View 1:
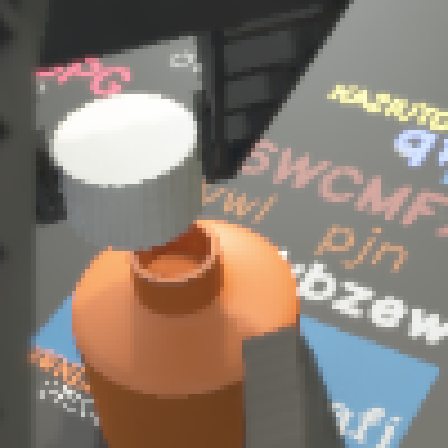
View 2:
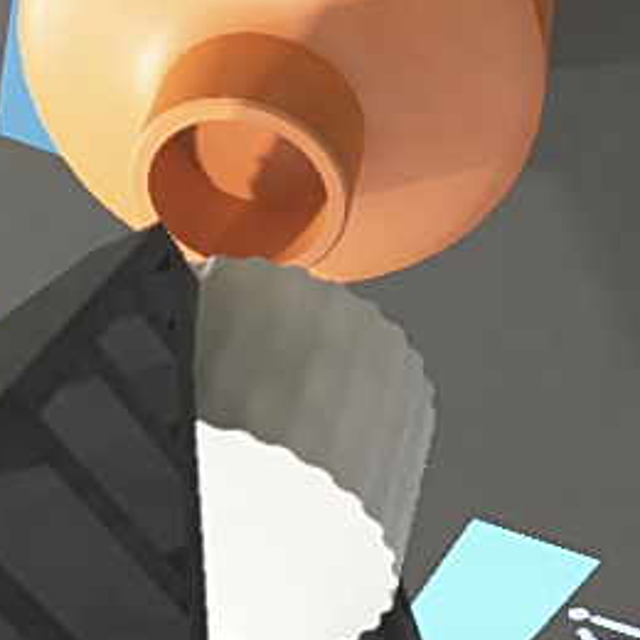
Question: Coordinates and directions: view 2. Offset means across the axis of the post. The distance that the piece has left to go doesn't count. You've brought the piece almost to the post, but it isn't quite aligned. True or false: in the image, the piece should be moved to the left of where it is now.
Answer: True
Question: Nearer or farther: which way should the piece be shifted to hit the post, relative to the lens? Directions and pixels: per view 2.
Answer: Nearer
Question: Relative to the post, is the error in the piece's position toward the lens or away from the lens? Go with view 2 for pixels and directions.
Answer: Away from the lens
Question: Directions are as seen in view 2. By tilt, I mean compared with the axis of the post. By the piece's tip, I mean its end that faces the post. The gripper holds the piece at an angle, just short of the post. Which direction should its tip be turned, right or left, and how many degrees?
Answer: Left, 3.1 degrees
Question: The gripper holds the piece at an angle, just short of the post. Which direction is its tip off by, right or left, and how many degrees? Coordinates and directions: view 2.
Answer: Right, 3.1 degrees
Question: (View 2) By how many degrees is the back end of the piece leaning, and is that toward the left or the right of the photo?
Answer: 3.1°, toward the left.
